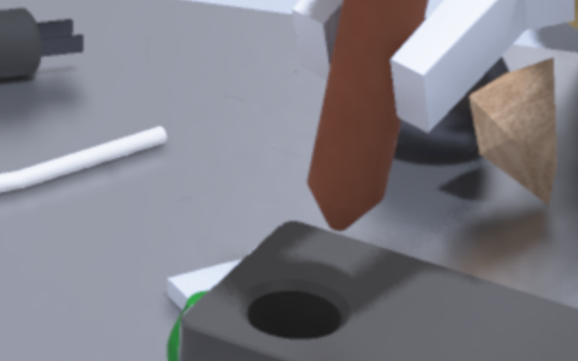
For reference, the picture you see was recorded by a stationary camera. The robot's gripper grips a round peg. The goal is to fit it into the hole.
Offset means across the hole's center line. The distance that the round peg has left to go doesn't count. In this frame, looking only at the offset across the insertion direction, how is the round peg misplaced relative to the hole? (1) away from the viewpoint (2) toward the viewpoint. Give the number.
1
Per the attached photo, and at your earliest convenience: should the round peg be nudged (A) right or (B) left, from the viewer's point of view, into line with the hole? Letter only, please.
B
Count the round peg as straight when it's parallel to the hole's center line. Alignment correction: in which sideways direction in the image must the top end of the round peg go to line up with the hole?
Left
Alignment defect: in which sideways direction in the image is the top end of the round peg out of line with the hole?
Right
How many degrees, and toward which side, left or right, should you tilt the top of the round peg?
6 degrees, left
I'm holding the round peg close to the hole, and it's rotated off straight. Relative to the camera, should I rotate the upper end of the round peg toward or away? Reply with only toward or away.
away
